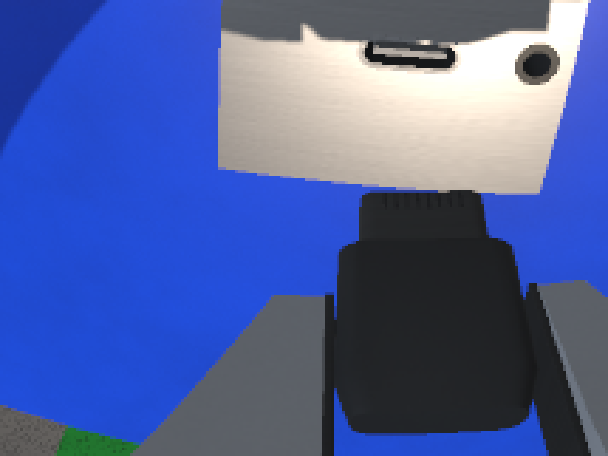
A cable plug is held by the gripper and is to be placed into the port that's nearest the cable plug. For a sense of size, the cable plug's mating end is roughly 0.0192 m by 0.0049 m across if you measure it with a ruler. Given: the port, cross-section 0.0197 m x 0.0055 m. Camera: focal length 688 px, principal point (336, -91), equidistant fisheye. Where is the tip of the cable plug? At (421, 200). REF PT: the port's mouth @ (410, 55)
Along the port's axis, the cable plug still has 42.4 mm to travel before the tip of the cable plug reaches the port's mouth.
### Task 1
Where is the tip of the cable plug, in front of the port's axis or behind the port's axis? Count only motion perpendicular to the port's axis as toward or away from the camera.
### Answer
behind
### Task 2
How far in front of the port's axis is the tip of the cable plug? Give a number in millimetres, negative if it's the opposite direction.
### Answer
-4.6
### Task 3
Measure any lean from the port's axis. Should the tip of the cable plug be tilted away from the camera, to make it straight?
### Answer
Yes
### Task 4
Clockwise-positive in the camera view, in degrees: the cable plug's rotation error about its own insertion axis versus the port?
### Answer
-5°
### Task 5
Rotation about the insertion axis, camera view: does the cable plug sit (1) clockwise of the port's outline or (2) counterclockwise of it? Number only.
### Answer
2
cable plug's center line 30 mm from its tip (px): (435, 359)
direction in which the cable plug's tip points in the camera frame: [0.03, -0.35, 0.94]
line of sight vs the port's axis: 27°
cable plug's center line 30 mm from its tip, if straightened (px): (433, 346)
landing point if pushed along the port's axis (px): (408, 74)
